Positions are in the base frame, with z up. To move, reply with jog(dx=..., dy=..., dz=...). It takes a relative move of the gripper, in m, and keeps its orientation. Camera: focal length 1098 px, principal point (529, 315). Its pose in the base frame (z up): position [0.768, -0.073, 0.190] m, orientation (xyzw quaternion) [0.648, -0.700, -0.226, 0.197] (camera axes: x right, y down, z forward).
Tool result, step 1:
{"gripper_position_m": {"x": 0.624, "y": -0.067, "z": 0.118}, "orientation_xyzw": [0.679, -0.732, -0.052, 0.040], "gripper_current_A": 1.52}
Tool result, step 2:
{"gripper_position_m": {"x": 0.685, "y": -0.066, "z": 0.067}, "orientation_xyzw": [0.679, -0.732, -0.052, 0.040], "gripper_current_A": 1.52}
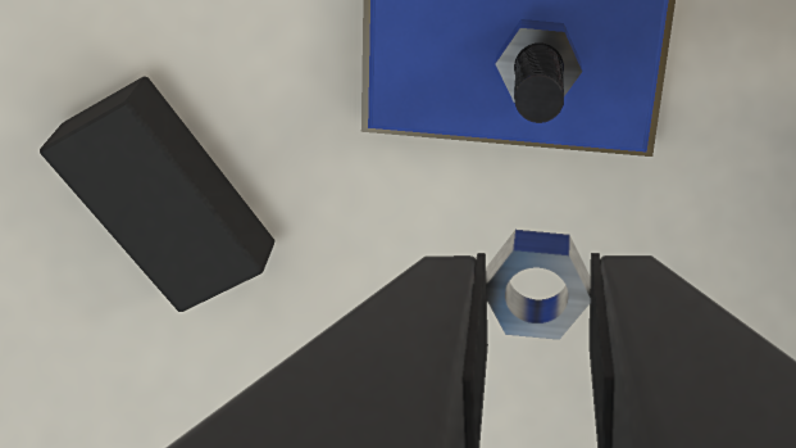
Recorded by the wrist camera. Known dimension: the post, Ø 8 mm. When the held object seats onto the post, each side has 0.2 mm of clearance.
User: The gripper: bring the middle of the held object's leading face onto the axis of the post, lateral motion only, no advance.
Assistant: jog(dx=0.016, dy=-0.001, dz=-0.002)

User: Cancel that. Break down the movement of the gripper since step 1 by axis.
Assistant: {"x": 0.061, "y": 0.001, "z": -0.051}

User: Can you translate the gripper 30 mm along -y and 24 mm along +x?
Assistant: jog(dx=0.024, dy=-0.030, dz=0.000)
